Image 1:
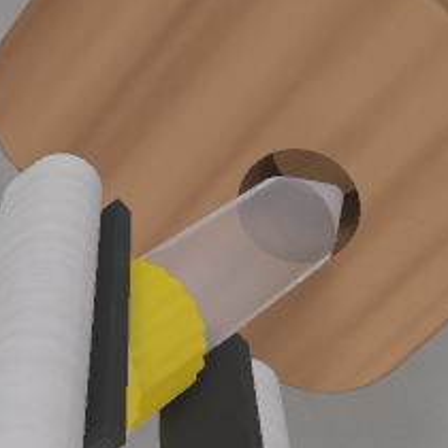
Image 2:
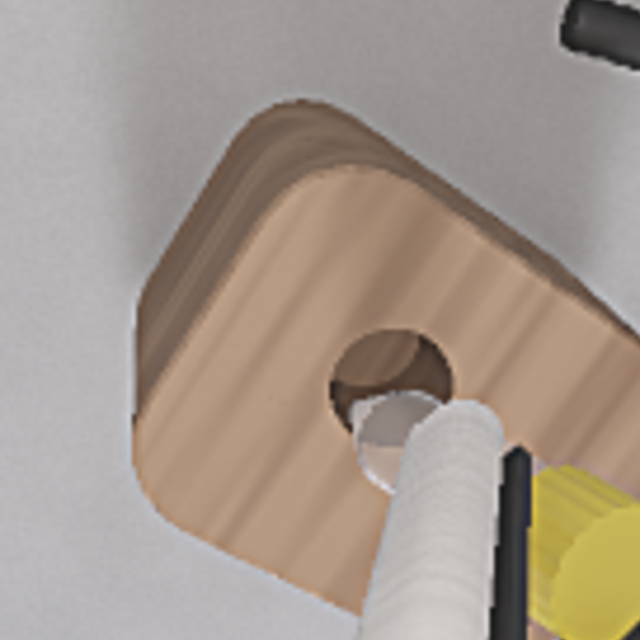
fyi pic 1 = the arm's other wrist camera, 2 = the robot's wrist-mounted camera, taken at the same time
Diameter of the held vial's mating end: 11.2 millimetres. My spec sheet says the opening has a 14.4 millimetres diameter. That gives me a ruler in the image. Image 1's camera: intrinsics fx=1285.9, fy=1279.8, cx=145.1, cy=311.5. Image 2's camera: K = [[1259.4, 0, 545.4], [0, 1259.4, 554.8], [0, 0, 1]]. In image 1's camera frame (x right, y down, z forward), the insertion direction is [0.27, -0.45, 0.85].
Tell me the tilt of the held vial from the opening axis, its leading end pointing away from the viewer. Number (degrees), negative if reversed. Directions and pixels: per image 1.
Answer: -6

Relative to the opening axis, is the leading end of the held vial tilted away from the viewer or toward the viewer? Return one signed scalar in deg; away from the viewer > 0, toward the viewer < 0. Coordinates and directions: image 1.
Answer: -6

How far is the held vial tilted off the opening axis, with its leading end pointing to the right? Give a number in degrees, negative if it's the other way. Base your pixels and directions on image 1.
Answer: 18

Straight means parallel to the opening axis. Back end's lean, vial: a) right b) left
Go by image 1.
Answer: b

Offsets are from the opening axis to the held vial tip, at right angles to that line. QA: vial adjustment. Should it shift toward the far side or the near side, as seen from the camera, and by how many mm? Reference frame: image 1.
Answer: Far side, 3.2 mm

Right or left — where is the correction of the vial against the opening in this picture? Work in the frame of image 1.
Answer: Left

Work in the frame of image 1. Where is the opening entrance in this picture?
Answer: (298, 207)

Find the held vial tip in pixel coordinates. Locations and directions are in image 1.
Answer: (332, 195)

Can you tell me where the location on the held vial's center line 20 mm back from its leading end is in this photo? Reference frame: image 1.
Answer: (242, 258)

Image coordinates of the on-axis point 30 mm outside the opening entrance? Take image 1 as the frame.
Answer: (245, 326)

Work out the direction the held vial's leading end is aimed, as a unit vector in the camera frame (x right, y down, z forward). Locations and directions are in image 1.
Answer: [0.57, -0.39, 0.73]

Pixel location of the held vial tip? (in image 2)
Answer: (360, 411)

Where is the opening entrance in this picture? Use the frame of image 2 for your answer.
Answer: (392, 389)

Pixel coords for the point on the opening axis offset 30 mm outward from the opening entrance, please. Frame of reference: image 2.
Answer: (445, 496)

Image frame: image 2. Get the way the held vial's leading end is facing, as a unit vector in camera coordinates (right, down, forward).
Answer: [-0.57, -0.39, 0.73]

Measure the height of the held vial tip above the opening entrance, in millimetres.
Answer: 0.6

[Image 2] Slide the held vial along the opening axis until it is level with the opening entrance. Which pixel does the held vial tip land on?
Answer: (360, 409)

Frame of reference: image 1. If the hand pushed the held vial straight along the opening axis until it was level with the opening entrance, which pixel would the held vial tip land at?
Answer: (333, 193)

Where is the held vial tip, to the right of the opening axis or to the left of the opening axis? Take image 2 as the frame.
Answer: Left

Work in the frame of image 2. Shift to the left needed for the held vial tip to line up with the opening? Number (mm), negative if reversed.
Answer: -4.4
